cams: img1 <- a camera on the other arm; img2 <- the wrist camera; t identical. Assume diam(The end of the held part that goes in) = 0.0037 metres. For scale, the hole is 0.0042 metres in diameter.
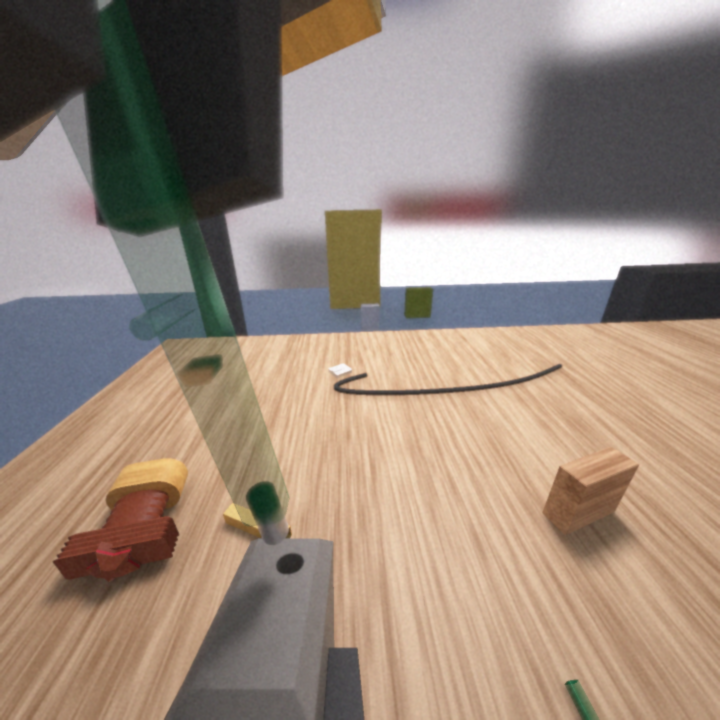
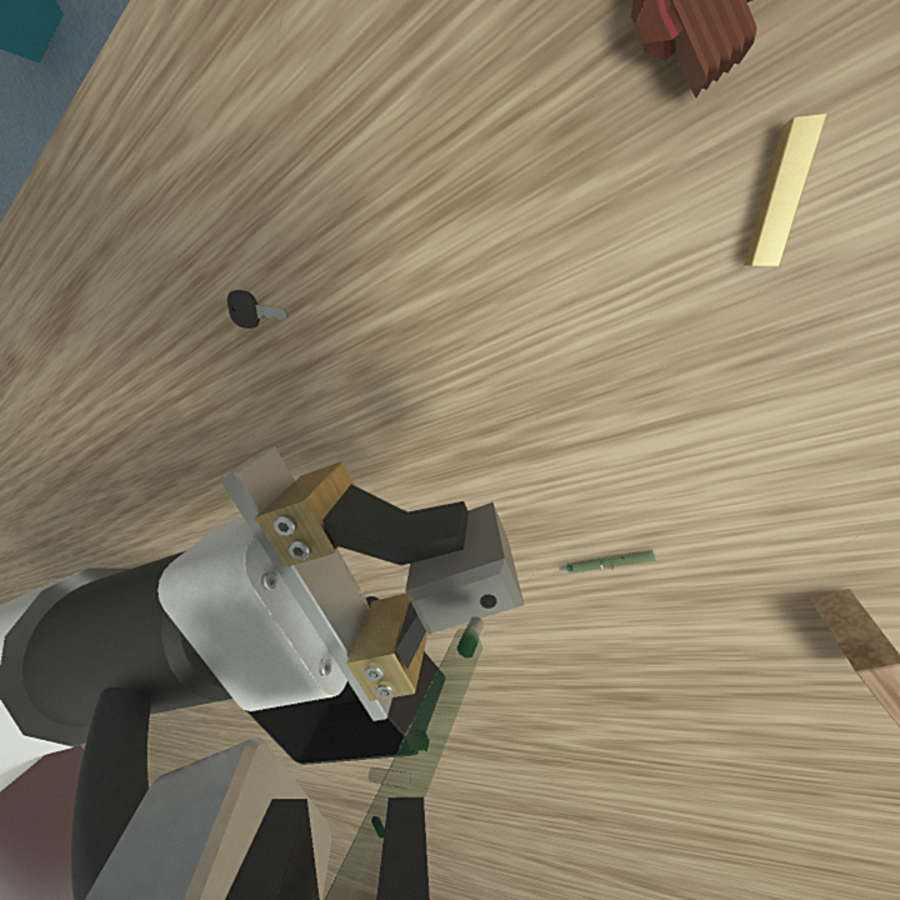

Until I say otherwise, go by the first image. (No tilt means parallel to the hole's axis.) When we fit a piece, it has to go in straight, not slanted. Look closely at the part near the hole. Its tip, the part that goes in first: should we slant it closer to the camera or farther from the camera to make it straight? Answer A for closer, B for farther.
A
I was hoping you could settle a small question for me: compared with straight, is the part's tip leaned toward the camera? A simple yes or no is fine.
No
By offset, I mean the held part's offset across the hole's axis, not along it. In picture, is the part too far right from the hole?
No
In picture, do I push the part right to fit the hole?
Yes
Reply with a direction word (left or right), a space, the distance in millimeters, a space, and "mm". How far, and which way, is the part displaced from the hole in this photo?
left 1.9 mm
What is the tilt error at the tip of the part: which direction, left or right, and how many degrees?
Right, 12°
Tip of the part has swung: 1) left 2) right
2
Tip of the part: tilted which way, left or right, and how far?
12° to the right
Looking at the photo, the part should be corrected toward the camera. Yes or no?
No
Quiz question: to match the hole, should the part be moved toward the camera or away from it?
Away from it
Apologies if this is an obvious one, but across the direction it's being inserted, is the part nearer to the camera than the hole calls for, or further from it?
nearer
